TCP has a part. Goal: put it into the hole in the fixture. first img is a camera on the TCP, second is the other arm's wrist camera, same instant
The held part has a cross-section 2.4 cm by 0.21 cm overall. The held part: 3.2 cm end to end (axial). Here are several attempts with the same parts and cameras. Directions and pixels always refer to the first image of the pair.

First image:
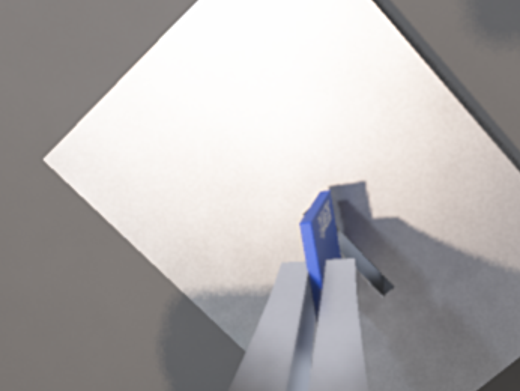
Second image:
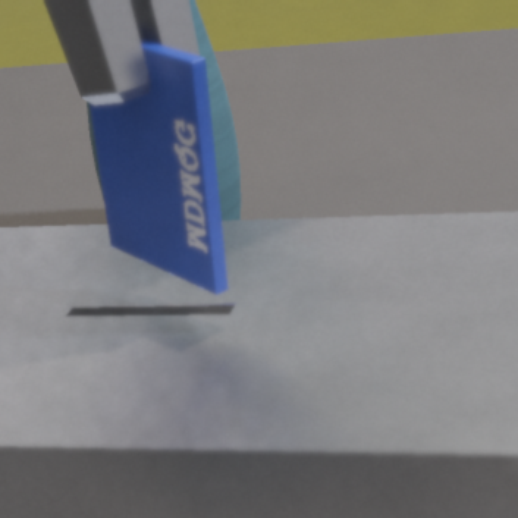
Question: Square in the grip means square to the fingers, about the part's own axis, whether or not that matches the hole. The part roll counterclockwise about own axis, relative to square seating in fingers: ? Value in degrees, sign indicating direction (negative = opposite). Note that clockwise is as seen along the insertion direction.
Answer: 5
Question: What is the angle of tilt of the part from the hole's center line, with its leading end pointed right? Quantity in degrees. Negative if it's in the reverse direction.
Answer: 2
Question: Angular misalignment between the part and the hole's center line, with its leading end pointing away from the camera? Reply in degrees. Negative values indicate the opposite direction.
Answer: 4
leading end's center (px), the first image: (334,247)
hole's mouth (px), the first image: (349,251)
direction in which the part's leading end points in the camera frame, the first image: [0.02, -0.27, 0.96]

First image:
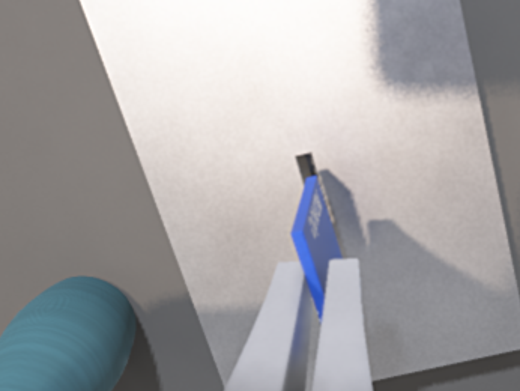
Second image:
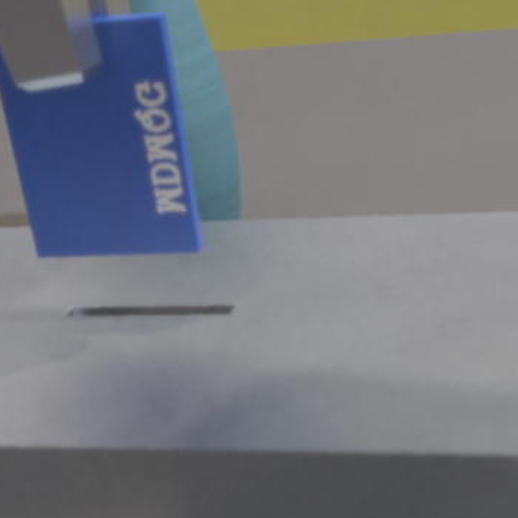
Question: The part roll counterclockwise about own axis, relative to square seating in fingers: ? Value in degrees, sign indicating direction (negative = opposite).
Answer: 12
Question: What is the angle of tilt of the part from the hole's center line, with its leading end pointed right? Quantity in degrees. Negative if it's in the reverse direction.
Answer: 0
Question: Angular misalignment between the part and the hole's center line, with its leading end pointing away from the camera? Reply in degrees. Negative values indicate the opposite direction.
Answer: 0
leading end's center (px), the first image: (328,230)
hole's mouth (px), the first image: (319,210)
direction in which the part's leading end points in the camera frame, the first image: [-0.02, -0.41, 0.91]

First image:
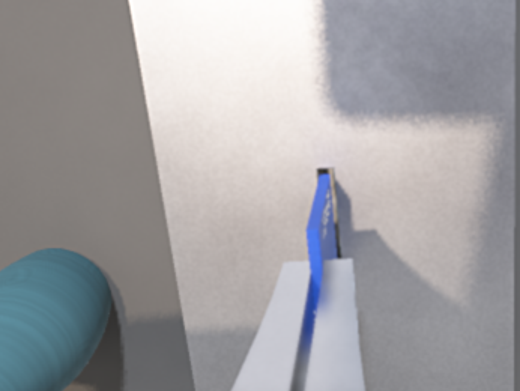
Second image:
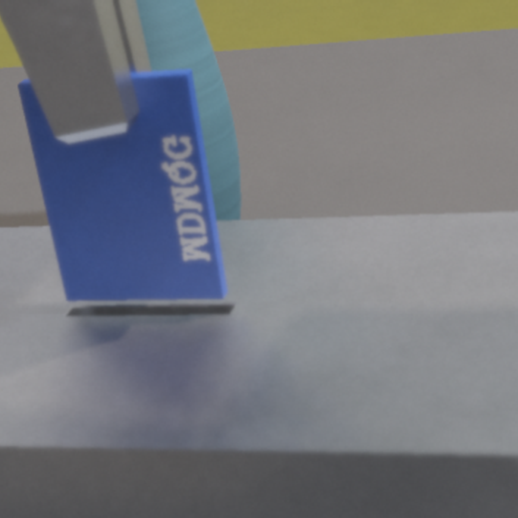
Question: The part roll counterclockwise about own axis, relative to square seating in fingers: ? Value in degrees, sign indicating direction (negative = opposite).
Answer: 0
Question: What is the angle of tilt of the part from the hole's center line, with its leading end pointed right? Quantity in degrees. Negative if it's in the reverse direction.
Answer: 0
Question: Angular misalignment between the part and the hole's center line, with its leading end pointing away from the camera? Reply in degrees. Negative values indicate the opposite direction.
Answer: 0
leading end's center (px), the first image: (329,230)
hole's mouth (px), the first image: (330,227)
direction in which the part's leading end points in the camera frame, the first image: [-0.02, -0.41, 0.91]
